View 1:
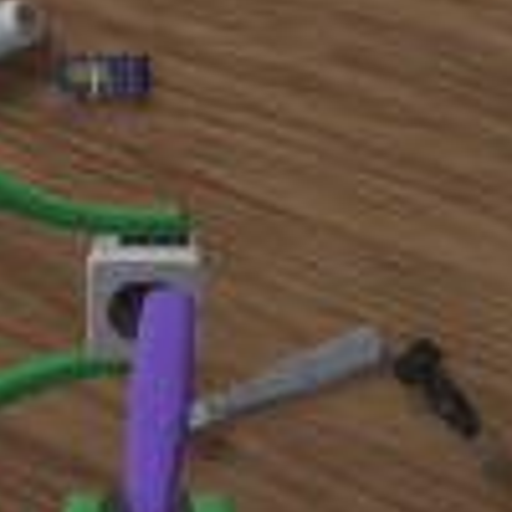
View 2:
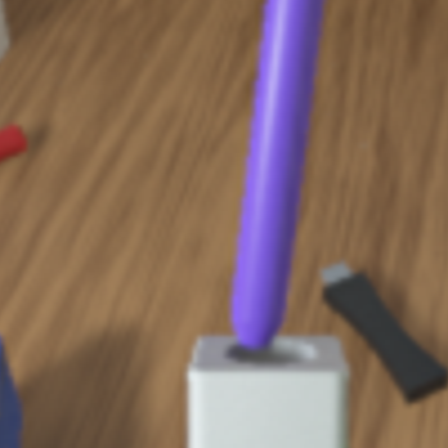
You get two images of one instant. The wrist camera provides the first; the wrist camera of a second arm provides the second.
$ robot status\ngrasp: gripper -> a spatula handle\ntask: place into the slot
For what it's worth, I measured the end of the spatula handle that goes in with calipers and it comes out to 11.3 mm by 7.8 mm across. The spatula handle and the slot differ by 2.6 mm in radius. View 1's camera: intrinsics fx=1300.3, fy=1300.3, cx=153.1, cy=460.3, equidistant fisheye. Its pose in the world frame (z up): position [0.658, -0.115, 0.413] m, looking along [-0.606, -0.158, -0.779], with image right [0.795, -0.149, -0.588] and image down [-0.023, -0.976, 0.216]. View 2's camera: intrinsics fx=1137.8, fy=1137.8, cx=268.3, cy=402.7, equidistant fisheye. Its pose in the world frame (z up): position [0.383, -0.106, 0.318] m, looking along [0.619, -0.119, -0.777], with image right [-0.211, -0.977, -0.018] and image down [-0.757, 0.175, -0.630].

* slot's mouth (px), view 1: [146, 311]
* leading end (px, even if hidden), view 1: [169, 302]
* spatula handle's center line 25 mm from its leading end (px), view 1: [166, 339]
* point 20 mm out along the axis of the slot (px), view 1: [145, 330]
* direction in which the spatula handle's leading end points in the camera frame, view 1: [0.04, -0.40, 0.91]
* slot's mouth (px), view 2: [270, 352]
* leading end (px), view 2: [255, 341]
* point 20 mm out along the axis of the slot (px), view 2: [270, 214]
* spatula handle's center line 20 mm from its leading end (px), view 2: [270, 210]
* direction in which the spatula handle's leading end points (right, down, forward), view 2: [-0.12, 0.95, 0.29]
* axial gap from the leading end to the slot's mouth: 0.5 mm
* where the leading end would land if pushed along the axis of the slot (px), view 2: [255, 344]
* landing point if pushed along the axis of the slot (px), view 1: [169, 301]
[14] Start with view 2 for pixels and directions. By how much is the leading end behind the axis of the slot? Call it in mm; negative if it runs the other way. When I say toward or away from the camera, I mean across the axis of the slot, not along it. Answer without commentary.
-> 5.0
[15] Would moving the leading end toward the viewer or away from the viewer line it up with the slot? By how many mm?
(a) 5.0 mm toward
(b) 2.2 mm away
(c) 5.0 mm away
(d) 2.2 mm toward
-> a
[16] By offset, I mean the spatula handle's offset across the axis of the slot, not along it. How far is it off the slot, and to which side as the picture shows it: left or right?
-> 2.2 mm to the left
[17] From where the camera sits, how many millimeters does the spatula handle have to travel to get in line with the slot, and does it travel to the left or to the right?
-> 2.2 mm, to the right
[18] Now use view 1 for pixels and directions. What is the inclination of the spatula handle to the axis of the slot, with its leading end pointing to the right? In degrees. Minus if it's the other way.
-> 2
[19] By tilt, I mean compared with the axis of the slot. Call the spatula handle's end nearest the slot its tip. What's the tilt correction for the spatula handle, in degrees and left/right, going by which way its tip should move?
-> 2° left
